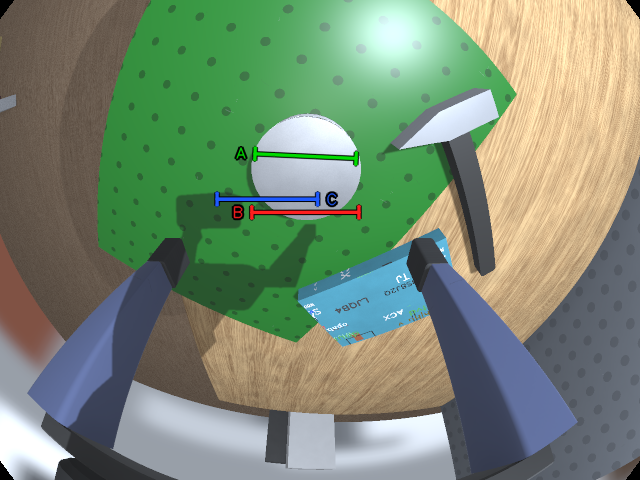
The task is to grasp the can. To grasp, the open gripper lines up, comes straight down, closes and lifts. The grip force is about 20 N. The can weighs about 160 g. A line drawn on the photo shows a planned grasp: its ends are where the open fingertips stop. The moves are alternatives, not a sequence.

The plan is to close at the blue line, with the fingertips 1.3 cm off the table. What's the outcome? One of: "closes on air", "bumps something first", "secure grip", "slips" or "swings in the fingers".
bumps something first

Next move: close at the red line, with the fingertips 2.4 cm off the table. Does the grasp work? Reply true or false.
false
